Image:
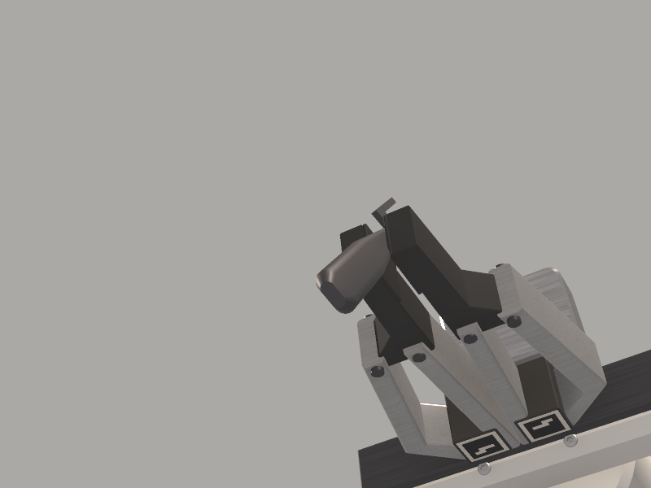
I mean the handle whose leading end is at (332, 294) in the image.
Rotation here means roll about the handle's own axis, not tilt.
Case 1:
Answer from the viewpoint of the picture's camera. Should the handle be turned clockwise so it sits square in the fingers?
Yes
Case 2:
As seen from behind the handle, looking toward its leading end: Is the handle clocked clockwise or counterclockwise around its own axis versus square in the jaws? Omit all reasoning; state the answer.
Clockwise
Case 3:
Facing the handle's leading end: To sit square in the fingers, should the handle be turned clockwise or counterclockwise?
Clockwise
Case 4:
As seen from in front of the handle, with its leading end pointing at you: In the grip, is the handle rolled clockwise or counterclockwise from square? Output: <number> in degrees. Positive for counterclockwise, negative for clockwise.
17
